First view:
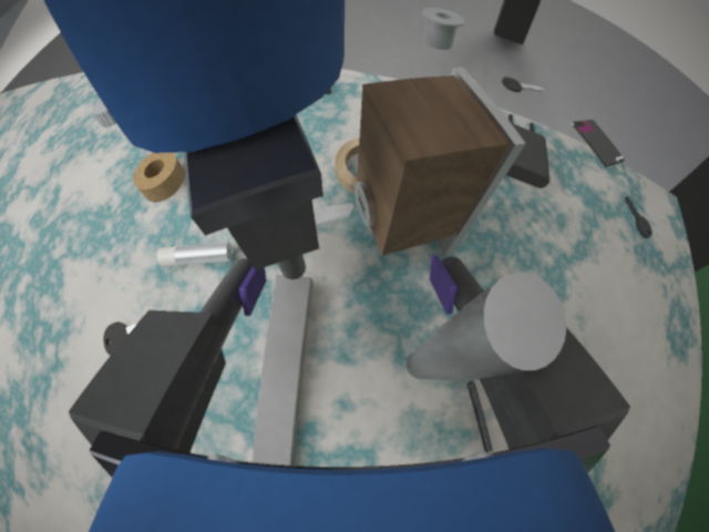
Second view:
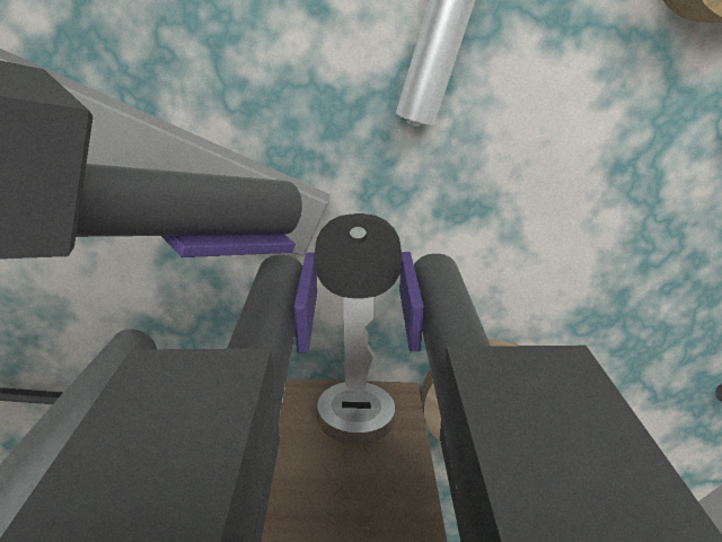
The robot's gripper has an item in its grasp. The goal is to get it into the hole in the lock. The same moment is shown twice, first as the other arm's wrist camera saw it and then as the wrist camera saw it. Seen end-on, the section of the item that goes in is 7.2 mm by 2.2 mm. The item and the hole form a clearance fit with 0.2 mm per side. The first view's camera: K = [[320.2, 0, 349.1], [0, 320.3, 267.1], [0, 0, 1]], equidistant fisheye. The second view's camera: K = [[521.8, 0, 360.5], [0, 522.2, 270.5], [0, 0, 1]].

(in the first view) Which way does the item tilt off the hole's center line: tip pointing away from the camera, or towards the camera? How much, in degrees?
2° away
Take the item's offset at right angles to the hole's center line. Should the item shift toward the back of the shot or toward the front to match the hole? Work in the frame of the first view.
Toward the front
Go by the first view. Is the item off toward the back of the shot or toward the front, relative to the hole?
Toward the back
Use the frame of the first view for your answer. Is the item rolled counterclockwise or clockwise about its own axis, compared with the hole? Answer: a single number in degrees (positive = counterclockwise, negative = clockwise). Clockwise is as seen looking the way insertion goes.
0
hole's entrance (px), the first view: (361, 204)
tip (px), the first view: (353, 206)
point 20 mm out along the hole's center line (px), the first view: (318, 215)
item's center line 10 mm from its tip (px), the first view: (331, 212)
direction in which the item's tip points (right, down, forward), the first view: [0.94, -0.32, 0.15]
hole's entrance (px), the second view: (356, 405)
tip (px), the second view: (359, 391)
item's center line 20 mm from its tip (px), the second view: (358, 325)
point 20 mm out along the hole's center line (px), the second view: (359, 340)
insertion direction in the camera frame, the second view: [-0.05, 0.90, 0.42]
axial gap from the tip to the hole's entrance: 3.9 mm
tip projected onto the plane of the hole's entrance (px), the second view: (358, 403)
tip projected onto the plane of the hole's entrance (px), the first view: (361, 204)
